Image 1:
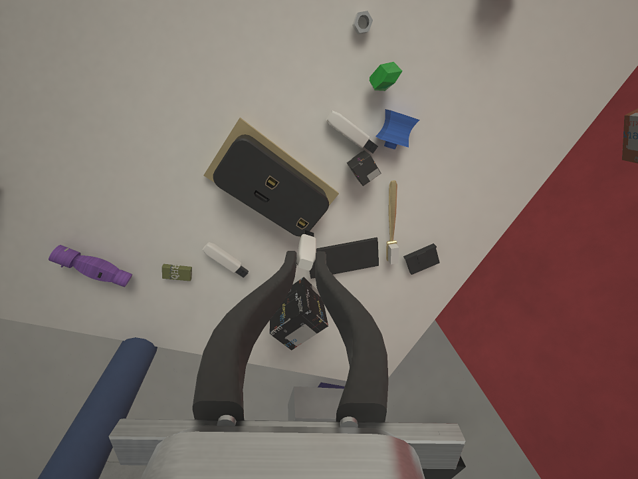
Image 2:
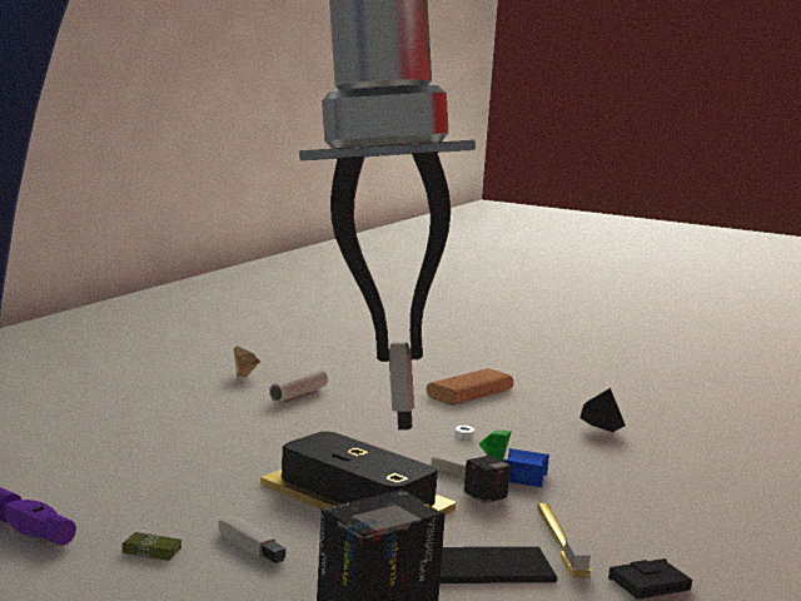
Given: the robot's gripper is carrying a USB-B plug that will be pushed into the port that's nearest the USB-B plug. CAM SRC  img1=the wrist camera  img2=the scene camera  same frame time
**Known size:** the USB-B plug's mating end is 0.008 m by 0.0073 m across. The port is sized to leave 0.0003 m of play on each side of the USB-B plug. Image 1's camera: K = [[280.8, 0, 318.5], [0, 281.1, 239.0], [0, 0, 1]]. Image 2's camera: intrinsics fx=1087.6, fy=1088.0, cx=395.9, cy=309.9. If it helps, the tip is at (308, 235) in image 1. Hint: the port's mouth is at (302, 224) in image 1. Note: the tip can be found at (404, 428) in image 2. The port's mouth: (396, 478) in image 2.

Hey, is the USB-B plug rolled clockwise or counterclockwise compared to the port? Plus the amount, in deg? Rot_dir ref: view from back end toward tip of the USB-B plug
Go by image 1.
Can't tell exactly from this view: probably between 0° and 31° counterclockwise. I'd look again from closer, or from another side.
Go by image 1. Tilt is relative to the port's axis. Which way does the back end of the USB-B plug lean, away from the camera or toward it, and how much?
Toward the camera, 6 degrees.
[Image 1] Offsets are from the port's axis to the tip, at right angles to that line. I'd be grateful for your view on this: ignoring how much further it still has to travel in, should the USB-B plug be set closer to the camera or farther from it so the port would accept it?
farther
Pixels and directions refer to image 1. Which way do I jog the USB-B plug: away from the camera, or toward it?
away
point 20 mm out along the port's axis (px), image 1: (303, 233)
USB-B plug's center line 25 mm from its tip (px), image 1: (307, 247)
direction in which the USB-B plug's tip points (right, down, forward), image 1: [0.00, -0.39, 0.92]
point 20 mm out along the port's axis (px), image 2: (398, 447)
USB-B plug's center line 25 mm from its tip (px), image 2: (402, 388)
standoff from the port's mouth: 30.5 mm
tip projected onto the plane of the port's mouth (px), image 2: (401, 476)
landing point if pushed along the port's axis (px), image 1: (305, 220)
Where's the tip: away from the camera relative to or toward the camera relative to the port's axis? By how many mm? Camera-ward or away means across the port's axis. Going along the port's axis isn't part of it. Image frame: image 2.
away, 3.9 mm
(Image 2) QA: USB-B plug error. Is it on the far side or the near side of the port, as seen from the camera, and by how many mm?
Far side, 3.9 mm
